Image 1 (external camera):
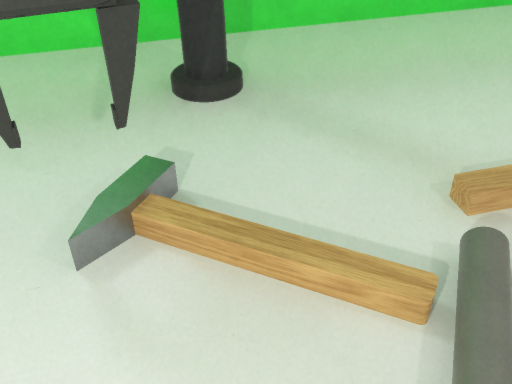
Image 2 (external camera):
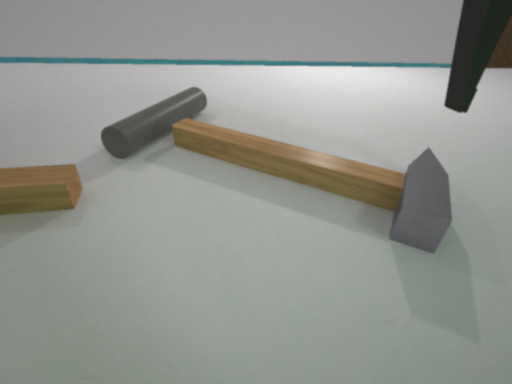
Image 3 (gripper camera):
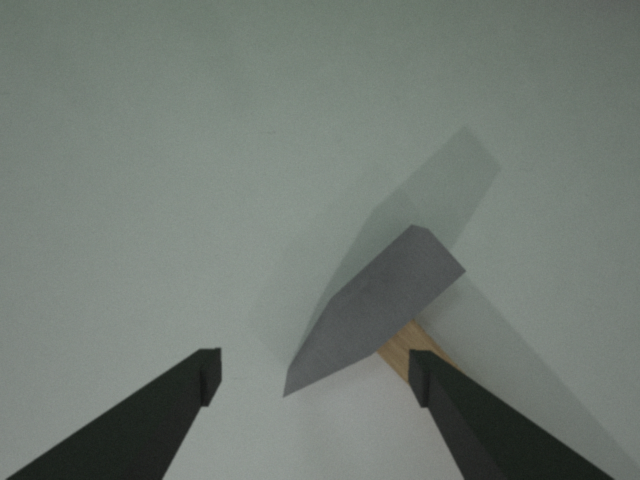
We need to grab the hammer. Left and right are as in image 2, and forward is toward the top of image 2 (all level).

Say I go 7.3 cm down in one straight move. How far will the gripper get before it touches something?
About 6.0 cm
